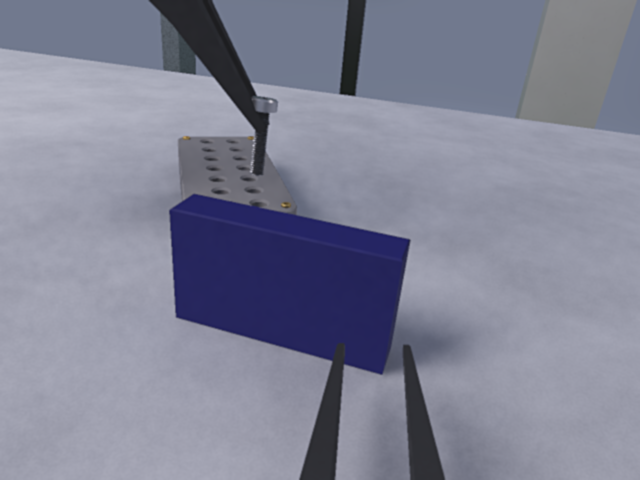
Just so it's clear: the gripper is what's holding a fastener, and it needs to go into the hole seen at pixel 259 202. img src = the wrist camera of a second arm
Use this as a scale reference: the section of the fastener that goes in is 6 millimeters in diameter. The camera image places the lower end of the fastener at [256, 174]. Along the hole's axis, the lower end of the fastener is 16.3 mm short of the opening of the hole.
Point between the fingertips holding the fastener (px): [264, 129]
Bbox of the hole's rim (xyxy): [251, 199, 267, 206]
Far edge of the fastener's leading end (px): [256, 172]
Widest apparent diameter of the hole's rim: 16 px
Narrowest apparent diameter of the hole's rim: 6 px
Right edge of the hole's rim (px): [267, 203]
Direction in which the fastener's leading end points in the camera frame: [-0.15, 0.91, 0.37]
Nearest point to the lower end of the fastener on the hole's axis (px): [260, 169]
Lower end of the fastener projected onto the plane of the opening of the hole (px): [255, 208]

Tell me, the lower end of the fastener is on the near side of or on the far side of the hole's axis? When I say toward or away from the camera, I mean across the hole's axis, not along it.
Near side

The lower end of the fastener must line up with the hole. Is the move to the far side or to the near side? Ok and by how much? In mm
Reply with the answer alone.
Far side, 6.0 mm

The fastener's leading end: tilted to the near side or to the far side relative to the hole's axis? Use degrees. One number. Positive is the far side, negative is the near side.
-5

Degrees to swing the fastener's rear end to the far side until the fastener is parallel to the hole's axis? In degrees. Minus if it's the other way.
-5

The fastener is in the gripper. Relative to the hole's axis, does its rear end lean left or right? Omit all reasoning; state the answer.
Right

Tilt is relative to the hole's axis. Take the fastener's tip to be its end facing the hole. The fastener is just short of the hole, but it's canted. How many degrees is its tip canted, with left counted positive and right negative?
+5°
